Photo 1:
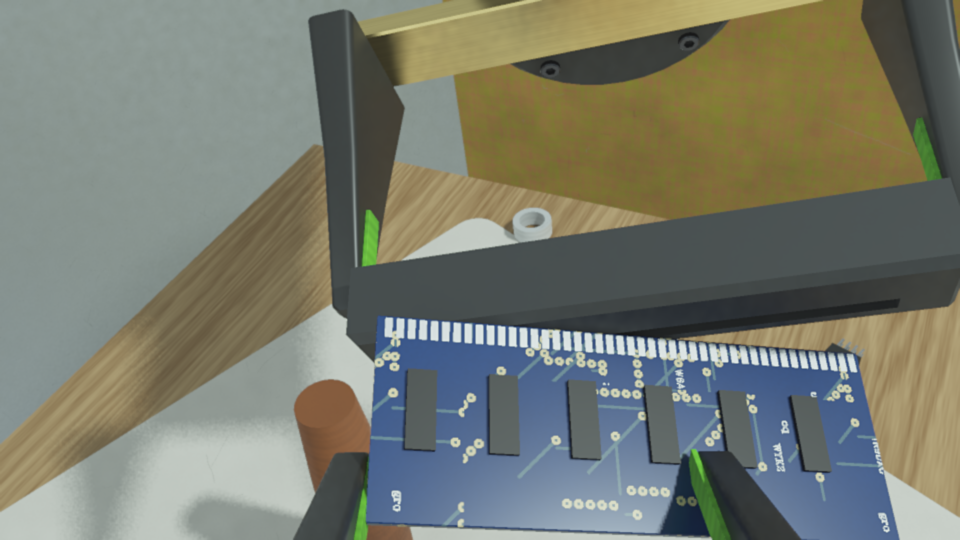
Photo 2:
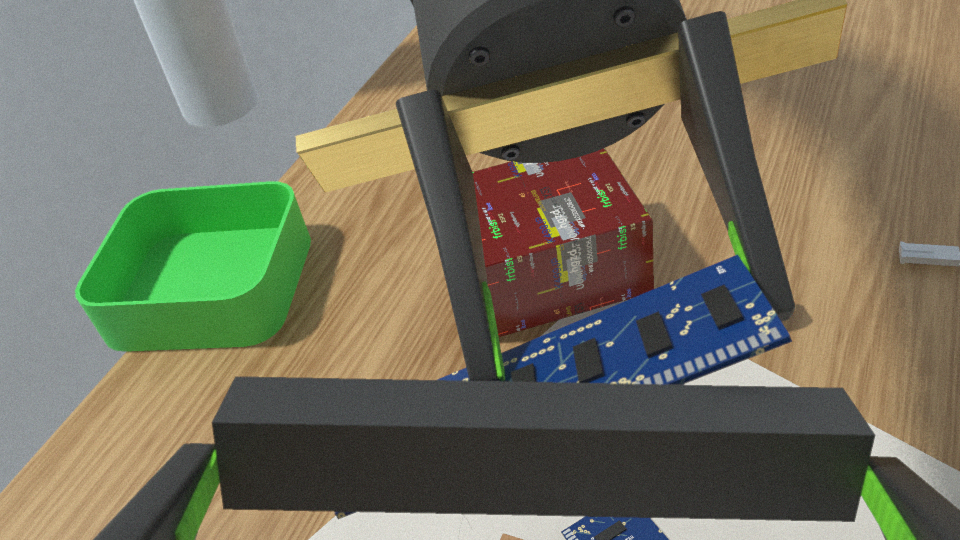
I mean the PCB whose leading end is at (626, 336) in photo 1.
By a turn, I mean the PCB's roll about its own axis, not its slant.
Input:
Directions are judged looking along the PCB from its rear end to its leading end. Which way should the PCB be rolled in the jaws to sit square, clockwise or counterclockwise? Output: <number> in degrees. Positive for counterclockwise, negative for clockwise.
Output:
11
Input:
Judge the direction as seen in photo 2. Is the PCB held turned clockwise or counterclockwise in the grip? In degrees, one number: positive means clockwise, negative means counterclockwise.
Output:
-11
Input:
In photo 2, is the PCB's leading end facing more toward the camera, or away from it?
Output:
toward
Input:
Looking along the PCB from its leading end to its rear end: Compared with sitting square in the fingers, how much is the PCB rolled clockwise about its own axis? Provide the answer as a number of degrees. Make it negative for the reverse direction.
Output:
-11
